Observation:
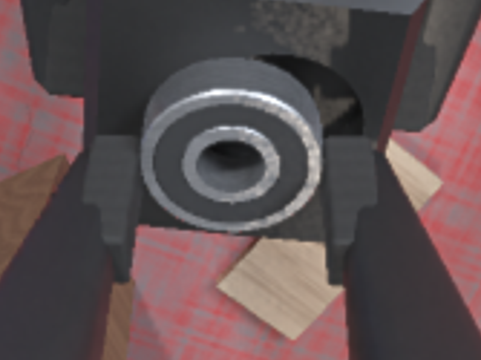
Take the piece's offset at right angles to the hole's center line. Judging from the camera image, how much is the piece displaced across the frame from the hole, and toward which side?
5.2 mm toward the left
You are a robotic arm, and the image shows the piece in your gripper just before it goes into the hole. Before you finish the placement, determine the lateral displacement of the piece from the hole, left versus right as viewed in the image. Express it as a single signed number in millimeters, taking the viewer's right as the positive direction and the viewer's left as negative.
-5.2 mm
